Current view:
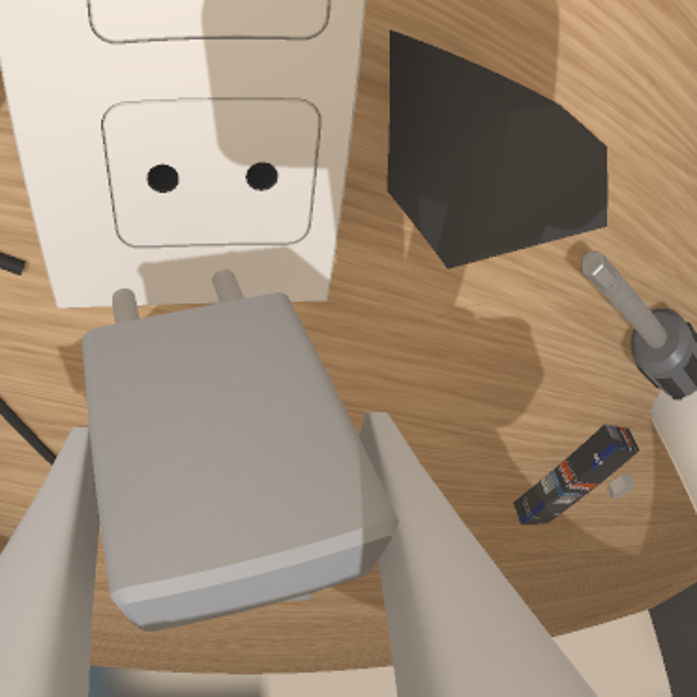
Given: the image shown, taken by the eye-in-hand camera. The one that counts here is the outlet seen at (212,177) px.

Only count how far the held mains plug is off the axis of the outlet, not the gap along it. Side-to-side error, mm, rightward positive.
-6.9 mm
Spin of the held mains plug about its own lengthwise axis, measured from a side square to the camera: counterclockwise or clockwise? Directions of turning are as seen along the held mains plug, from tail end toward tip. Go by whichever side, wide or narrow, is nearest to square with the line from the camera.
Clockwise
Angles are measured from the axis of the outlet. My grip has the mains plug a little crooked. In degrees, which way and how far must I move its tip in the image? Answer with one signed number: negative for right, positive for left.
-12°
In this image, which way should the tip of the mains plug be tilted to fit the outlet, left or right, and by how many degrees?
Right, 12 degrees
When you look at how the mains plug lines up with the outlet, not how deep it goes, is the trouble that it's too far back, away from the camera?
Yes
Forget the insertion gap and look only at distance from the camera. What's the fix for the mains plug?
Move it toward the camera.
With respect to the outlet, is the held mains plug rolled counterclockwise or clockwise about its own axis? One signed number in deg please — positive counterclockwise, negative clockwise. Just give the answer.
2
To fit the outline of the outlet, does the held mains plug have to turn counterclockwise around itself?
No
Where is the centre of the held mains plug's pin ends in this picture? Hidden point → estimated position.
(173, 286)
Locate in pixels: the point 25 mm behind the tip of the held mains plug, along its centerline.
(201, 385)
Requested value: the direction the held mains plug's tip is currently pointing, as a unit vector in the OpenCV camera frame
[-0.23, -0.70, 0.68]
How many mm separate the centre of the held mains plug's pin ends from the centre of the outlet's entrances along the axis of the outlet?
14.3 mm
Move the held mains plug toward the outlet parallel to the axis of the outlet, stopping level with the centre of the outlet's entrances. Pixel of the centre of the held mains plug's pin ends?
(176, 243)
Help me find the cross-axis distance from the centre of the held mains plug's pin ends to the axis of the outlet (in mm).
17.2
